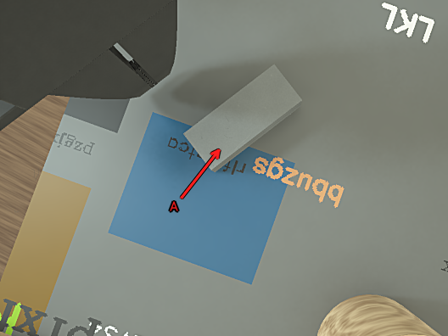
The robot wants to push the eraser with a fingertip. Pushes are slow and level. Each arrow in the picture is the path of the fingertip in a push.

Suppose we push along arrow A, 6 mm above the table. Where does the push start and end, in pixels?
From [181, 197] to [218, 150]

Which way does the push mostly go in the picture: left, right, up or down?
up

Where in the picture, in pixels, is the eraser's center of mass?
[243, 119]

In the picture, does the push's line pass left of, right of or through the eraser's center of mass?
Through it

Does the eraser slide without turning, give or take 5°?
Yes.
